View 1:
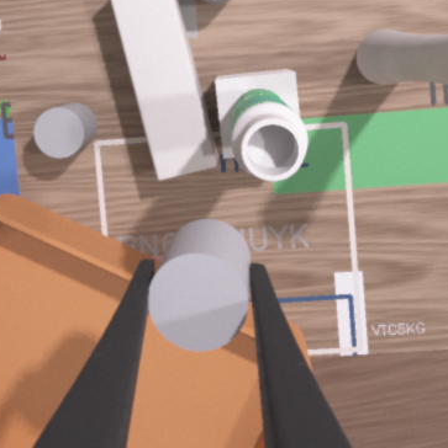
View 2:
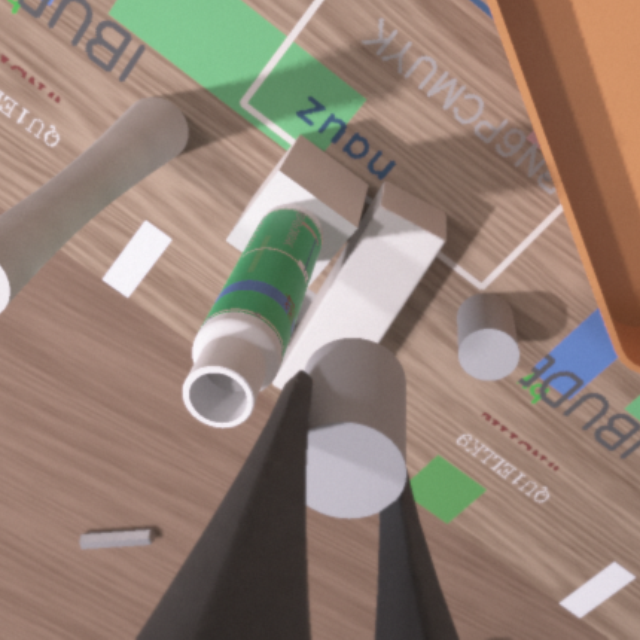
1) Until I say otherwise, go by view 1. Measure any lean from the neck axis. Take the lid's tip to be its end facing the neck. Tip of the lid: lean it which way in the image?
Left

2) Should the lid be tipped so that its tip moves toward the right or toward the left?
Its tip should move toward the left.

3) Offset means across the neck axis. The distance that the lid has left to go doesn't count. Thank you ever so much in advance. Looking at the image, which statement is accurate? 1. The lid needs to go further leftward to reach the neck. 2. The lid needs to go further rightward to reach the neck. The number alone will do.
2

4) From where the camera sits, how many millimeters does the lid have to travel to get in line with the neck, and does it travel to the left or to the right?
17.1 mm, to the right

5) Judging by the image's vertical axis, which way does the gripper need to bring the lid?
Up

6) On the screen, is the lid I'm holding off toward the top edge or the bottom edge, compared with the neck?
bottom

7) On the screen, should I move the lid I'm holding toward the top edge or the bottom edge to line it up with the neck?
top
